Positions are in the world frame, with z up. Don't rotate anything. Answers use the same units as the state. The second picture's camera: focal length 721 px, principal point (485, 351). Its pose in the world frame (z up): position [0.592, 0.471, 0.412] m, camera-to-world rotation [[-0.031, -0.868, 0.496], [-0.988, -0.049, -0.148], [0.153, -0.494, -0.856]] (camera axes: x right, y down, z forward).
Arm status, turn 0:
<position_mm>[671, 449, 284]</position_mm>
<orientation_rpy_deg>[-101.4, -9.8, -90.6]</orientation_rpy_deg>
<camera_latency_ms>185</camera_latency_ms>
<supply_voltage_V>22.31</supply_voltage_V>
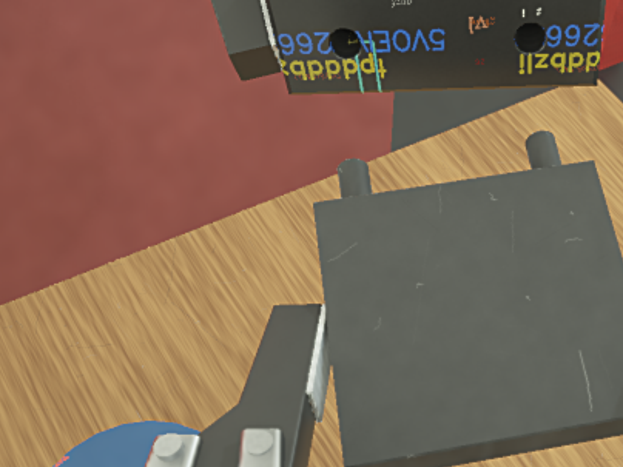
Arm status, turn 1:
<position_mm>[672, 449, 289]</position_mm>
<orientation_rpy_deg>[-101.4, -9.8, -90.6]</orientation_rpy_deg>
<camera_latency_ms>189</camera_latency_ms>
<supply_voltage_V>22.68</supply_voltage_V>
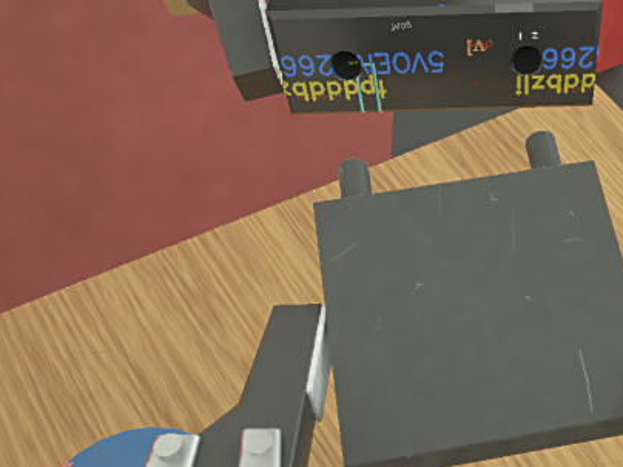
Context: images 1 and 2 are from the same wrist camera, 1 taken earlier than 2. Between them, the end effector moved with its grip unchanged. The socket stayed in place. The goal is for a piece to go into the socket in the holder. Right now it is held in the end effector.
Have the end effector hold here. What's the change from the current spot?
[0, 0, 0]
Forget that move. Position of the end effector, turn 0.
[671, 449, 284]
